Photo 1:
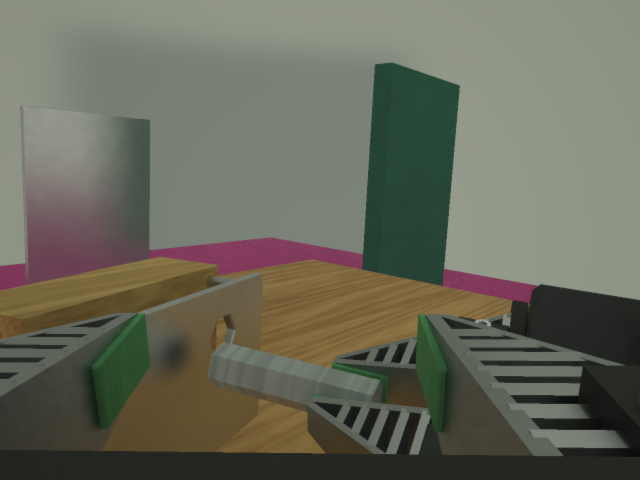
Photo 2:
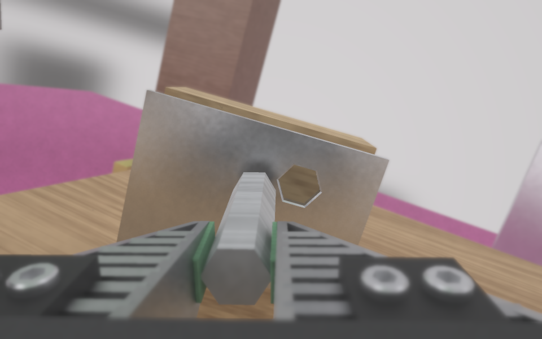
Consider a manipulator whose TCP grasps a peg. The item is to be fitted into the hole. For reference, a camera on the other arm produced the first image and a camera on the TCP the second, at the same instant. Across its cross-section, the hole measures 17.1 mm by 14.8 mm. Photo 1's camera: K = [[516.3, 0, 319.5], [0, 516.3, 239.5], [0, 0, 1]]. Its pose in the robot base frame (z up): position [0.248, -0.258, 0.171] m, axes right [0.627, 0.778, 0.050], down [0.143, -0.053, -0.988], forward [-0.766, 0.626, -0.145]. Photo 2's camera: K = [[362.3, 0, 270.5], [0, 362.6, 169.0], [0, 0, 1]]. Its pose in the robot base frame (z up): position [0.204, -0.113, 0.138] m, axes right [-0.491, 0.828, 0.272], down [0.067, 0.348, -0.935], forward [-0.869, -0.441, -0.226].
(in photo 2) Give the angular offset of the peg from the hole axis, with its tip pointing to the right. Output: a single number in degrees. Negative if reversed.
-1
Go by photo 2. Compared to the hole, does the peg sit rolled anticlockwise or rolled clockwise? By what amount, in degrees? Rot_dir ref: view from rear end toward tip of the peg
anticlockwise, 15°
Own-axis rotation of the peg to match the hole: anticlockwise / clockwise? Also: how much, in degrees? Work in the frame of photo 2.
clockwise, 15°
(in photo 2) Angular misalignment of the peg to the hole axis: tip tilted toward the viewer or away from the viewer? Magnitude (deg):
toward, 3°
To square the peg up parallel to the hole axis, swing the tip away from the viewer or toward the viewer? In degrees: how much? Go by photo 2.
away, 3°
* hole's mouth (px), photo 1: (223, 336)
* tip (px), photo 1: (219, 364)
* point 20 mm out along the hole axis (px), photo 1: (268, 345)
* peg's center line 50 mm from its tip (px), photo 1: (354, 399)
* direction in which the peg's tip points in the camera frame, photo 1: [-0.93, -0.14, 0.35]
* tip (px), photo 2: (254, 190)
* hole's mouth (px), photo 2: (299, 185)
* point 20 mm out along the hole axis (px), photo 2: (301, 201)
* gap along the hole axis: 9.3 mm
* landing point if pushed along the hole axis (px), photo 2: (256, 183)
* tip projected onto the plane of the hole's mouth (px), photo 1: (197, 359)
